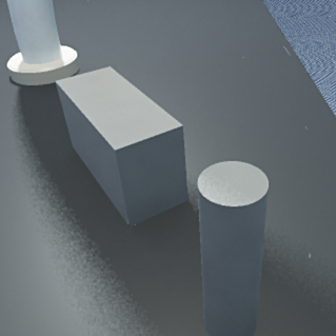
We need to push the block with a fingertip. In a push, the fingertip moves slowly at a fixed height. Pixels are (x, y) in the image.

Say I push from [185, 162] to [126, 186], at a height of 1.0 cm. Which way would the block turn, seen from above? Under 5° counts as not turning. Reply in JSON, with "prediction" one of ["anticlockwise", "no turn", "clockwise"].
{"prediction": "clockwise"}

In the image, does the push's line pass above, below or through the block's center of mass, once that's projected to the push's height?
Below it

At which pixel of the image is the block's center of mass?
[118, 138]

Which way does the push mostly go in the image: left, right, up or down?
left
